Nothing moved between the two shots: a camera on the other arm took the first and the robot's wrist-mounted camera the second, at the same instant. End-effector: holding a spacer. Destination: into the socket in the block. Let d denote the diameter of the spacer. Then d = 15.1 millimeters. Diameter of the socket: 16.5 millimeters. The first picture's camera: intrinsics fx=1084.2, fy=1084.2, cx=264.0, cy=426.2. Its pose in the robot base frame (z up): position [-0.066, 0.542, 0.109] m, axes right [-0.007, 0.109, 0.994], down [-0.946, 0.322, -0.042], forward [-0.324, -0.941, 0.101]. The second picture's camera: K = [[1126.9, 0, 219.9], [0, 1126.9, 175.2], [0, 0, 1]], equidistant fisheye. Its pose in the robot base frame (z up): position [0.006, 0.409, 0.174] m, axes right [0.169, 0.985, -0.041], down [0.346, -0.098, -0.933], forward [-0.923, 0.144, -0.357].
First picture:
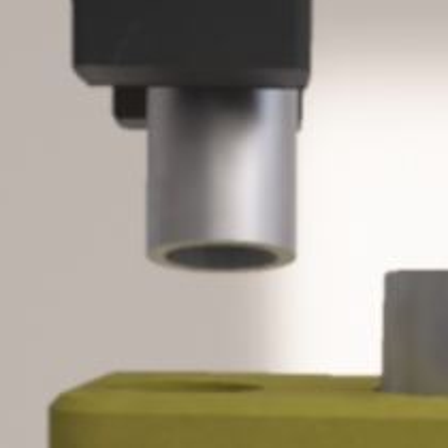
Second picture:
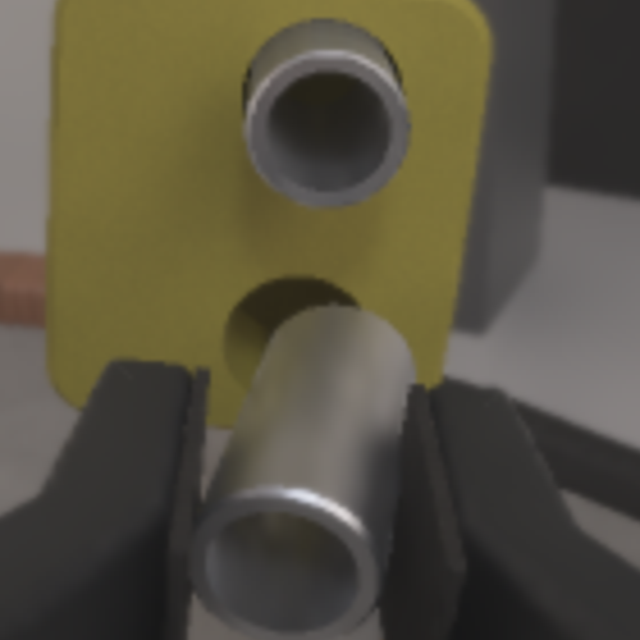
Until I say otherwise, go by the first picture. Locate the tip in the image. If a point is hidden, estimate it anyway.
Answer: (221, 257)

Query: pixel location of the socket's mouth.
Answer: (186, 386)

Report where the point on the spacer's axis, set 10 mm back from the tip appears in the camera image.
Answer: (222, 159)

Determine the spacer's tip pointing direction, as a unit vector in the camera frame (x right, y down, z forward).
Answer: [-0.01, 1.00, -0.06]

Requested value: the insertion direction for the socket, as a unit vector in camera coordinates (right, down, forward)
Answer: [-0.02, 0.99, 0.11]

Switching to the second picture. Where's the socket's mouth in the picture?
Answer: (297, 344)

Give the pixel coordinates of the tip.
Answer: (338, 374)

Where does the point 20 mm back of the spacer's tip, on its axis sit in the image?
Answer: (307, 487)

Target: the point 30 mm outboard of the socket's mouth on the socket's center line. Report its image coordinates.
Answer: (301, 501)

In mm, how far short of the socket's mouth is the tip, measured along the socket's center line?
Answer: 13 mm

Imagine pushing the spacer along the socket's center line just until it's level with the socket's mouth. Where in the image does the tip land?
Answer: (333, 317)

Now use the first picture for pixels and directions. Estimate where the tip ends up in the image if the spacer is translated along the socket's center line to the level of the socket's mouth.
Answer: (219, 389)

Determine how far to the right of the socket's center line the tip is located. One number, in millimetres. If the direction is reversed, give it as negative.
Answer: 3

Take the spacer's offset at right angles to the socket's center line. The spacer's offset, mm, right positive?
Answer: 3 mm

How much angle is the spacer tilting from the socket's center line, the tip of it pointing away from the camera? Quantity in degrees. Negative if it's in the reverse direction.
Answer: -10.0

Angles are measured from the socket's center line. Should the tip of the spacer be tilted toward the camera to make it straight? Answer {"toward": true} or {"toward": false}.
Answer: {"toward": false}

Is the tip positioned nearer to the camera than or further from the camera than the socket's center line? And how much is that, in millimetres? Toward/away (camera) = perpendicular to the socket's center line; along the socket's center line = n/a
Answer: 4 mm nearer

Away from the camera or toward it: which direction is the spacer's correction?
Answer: Away from the camera.

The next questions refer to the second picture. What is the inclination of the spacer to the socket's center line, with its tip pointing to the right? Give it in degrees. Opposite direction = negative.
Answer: 9.9

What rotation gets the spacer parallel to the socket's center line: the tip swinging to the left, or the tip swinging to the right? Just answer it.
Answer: Left
